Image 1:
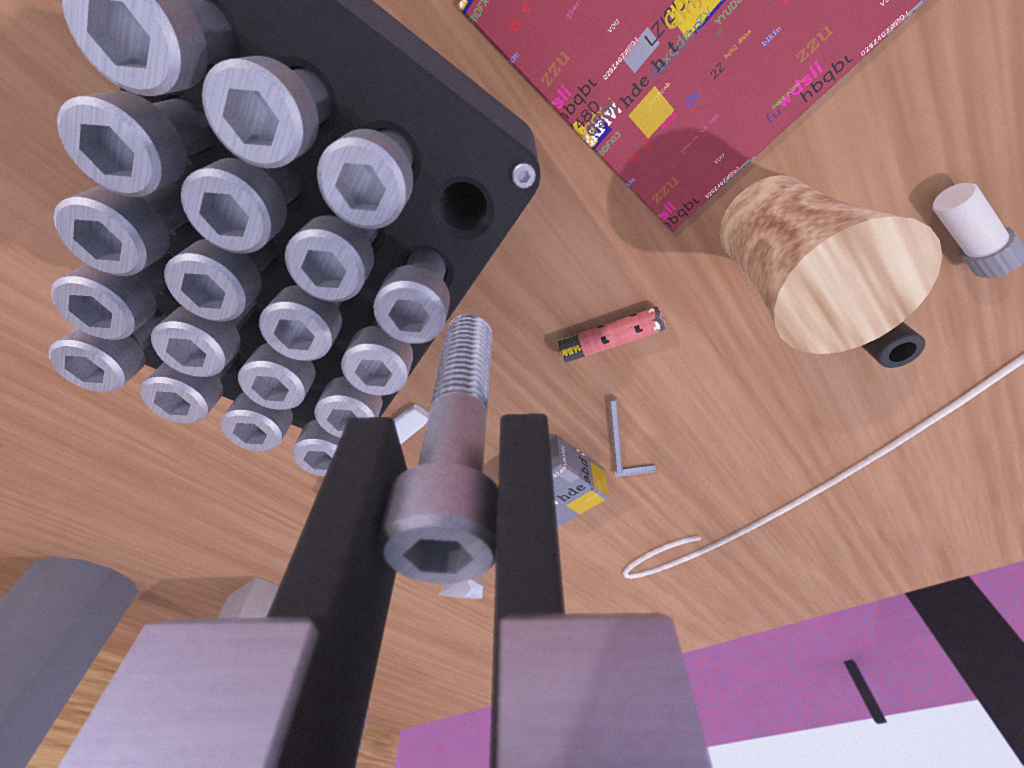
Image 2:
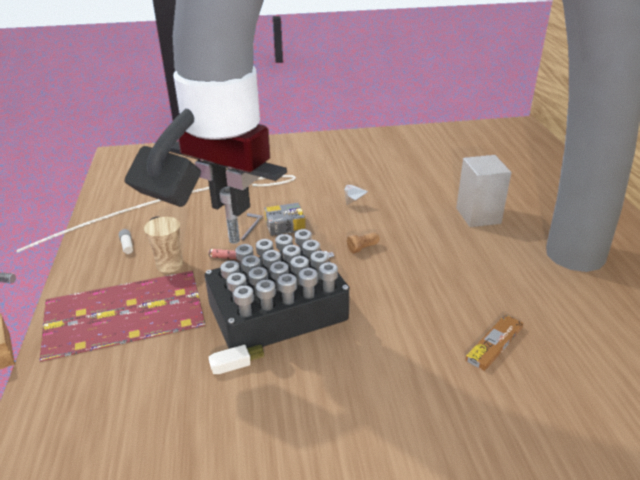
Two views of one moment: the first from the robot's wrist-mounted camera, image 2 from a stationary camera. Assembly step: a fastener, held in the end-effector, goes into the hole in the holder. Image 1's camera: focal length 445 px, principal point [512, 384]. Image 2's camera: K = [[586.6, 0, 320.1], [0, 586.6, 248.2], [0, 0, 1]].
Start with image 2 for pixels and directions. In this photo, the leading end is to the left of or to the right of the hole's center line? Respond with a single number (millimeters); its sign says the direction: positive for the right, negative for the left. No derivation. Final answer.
13.2
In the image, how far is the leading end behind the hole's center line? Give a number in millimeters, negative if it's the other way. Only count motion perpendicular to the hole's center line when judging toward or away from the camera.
18.0
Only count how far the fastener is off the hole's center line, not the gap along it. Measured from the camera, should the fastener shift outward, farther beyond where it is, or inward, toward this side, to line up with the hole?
Inward
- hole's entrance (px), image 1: [462, 209]
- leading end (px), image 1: [469, 332]
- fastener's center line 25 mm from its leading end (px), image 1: [460, 395]
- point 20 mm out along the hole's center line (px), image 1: [455, 236]
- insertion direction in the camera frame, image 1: [0.00, -0.63, 0.78]
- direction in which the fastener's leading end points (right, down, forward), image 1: [0.00, -0.63, 0.78]
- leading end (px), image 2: [234, 240]
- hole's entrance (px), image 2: [226, 273]
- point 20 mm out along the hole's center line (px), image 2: [224, 258]
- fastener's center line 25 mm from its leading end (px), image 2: [232, 221]
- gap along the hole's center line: 28.3 mm
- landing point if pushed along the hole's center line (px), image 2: [237, 262]
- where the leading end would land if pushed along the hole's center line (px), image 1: [476, 282]
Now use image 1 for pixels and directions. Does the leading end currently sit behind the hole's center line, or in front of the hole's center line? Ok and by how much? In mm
20.9 mm behind
